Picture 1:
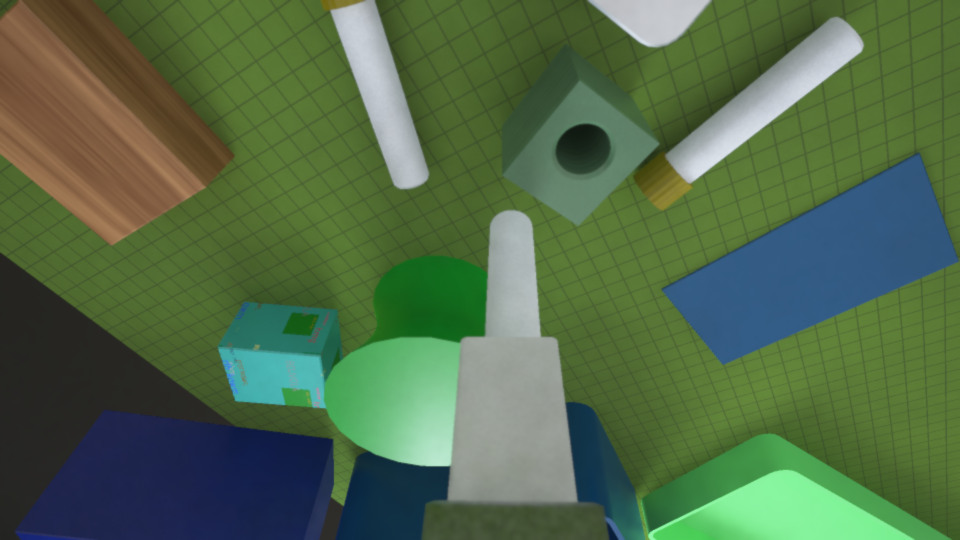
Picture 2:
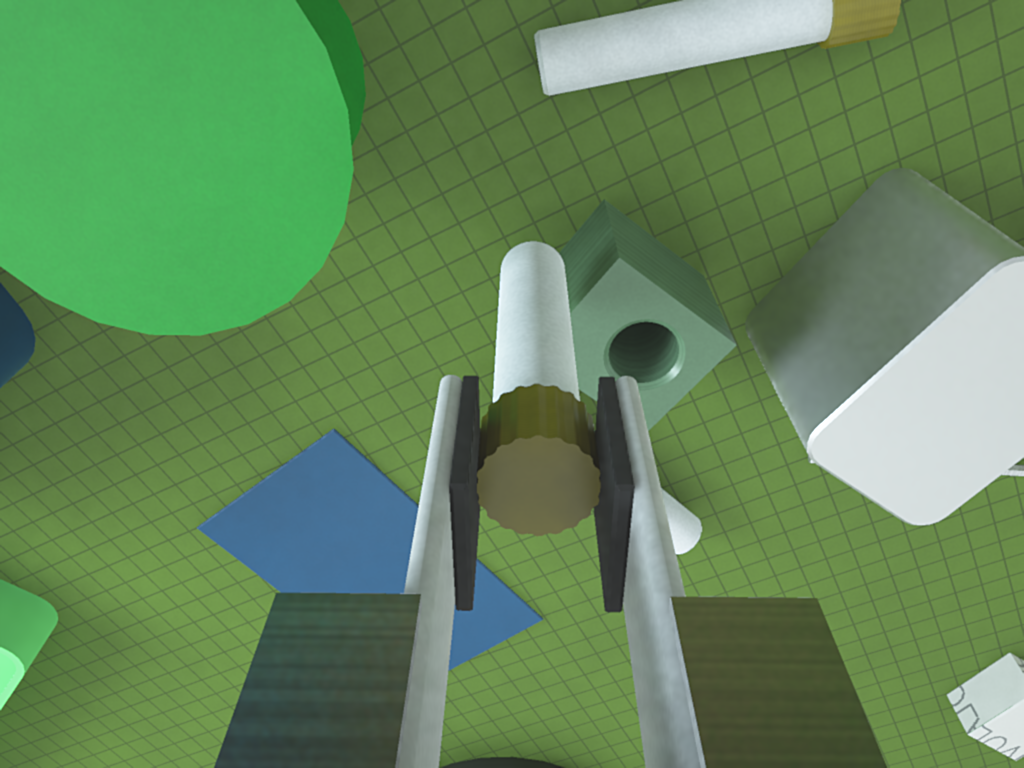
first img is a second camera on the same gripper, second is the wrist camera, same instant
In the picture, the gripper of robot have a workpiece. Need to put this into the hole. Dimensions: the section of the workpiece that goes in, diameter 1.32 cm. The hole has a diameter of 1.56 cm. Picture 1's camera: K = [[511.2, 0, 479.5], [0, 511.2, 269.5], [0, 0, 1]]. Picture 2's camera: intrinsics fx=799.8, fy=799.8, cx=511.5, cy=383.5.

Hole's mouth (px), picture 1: [583, 151]
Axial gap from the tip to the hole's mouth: 0.2 mm
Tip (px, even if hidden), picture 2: [532, 270]

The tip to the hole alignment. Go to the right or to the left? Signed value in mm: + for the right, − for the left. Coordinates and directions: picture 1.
24.2

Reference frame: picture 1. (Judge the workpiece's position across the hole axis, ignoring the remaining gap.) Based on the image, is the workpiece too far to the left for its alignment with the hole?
Yes
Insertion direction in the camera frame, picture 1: [0.03, -0.61, 0.79]
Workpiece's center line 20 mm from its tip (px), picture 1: [511, 265]
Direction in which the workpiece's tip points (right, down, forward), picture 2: [0.01, -0.51, 0.86]
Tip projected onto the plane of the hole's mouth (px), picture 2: [532, 269]
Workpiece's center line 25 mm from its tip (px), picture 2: [534, 324]
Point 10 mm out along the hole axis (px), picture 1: [588, 167]
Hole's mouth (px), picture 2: [644, 355]

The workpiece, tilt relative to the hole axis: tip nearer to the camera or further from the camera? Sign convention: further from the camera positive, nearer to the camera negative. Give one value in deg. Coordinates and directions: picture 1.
0

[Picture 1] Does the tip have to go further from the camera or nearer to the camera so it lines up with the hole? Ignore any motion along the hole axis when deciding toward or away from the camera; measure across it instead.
Nearer

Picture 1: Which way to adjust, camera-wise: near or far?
Near.
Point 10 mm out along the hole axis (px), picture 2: [650, 379]
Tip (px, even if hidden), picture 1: [511, 226]
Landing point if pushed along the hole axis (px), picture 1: [511, 226]

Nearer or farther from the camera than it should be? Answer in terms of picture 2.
nearer

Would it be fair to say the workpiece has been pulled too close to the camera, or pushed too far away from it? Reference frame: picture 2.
pulled
